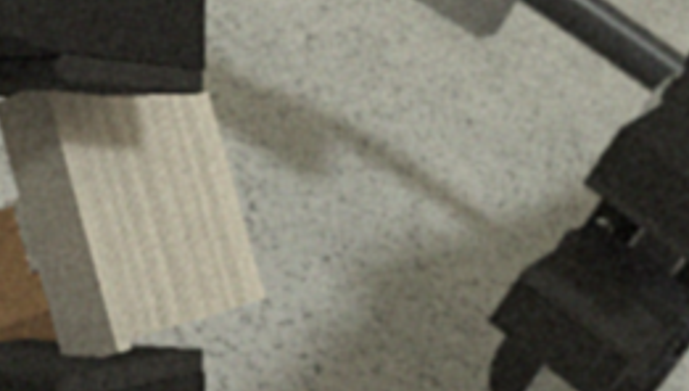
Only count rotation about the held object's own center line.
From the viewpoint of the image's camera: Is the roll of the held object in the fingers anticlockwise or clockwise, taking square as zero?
anticlockwise

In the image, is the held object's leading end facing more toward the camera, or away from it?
away
